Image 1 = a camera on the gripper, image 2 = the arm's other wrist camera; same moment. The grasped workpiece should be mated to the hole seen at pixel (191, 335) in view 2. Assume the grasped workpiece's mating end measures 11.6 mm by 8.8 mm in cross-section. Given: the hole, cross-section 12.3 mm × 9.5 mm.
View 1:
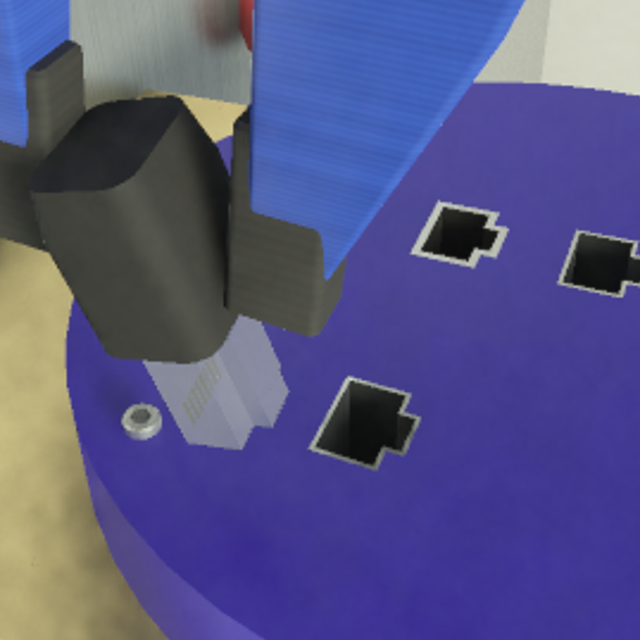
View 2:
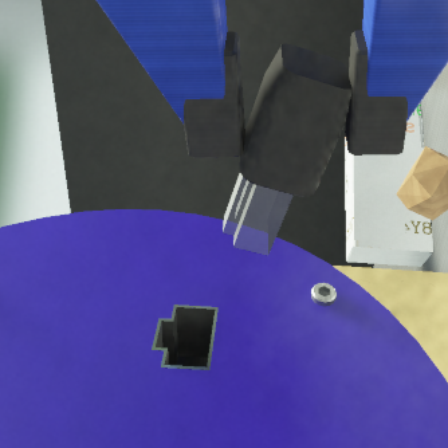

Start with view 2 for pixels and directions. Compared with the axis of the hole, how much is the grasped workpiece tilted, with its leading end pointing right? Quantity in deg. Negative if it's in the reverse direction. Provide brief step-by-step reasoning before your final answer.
Leading end at (251, 232)
30 mm back along its center line: (304, 94)
If it were straight, that would be at (260, 95)
The difference has a component of 46.3 px right
At about 6.09 px/mm, that's 46.3 / 6.09 = 7.6 mm
Its back end leans asin(7.6 / 30) = 15° that way, so its leading end points left
So: -15

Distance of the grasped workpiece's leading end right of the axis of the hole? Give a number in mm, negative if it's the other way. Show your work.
Leading end at (251, 232), hole at (191, 335)
Gap along the axis ≈ 12.5 mm
Pushed straight in, it lands at (247, 278)
Its miss has a component of 54.9 px right
Scale that way ≈ 5.29 px/mm
Offset = 54.9 / 5.29 = 10.4 mm
So: +10.4

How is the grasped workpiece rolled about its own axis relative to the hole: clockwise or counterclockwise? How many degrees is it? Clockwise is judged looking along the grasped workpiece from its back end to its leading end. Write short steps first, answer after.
Across its leading end, its midline runs from (228, 227) to (273, 238)
Matched to the hole, that would run from (228, 226) to (273, 238)
So it's rolled about 1° counterclockwise
So: 1° counterclockwise

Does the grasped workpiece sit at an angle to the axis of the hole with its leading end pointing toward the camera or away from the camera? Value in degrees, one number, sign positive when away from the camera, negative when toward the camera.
-6

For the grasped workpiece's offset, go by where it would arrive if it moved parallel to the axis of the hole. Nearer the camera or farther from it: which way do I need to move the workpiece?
Nearer the camera.

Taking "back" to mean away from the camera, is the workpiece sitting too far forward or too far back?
too far back
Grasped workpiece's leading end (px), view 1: (235, 406)
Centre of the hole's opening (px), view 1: (361, 421)
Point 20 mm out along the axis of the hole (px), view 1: (364, 293)
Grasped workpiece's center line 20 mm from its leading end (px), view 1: (168, 269)
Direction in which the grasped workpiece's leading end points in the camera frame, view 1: [0.37, 0.75, 0.55]
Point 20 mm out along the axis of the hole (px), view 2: (190, 257)
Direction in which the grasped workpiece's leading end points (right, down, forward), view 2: [-0.33, 0.84, 0.42]
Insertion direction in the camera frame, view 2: [-0.09, 0.82, 0.56]
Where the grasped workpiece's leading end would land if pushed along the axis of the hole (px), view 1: (241, 482)
